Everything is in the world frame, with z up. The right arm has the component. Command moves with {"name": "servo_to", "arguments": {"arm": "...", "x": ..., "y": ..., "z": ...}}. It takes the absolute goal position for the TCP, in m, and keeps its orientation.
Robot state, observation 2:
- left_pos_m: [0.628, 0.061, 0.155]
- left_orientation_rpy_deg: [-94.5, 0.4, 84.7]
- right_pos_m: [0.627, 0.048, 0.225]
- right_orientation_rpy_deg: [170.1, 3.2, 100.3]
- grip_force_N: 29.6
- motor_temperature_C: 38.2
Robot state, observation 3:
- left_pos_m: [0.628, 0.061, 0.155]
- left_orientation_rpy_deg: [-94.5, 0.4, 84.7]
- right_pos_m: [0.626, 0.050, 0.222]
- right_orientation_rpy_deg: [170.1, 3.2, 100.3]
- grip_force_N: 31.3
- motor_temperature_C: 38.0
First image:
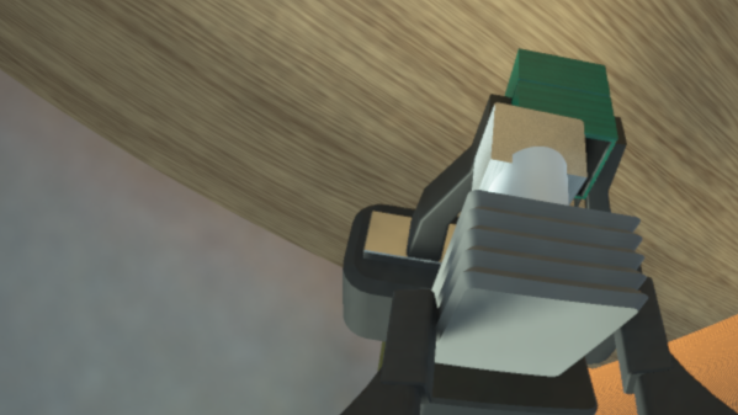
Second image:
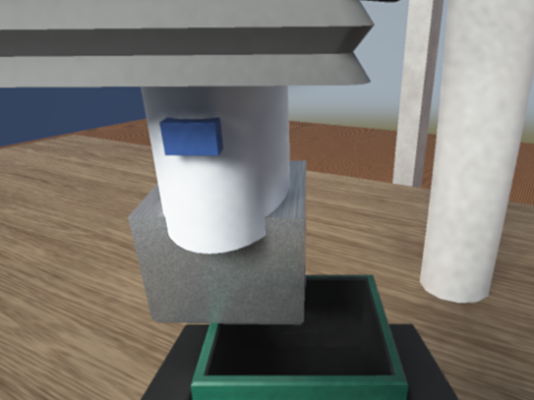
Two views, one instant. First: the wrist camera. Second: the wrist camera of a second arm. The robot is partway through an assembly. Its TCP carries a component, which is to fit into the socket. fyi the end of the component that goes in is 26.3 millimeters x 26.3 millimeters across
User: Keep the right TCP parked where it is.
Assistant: {"name": "servo_to", "arguments": {"arm": "right", "x": 0.626, "y": 0.050, "z": 0.222}}

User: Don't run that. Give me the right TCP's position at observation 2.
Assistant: [0.627, 0.048, 0.225]
